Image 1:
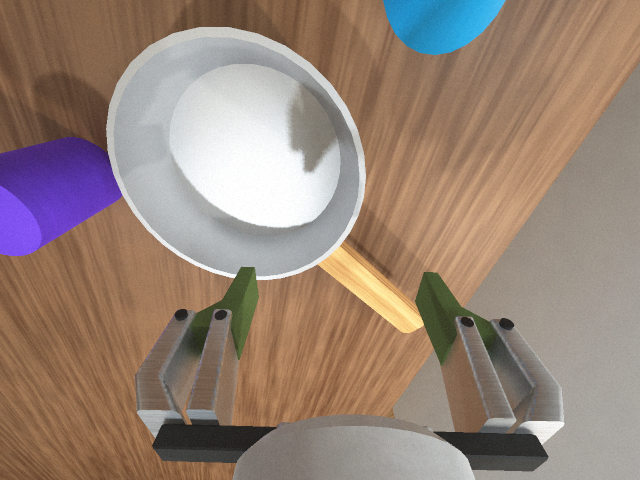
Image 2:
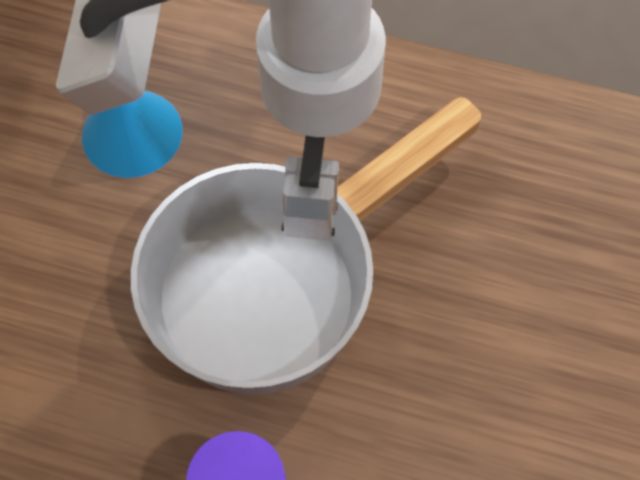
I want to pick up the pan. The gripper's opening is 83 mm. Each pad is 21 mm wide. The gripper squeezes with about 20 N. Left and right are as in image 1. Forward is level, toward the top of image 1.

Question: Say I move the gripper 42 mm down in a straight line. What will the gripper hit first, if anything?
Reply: Nothing
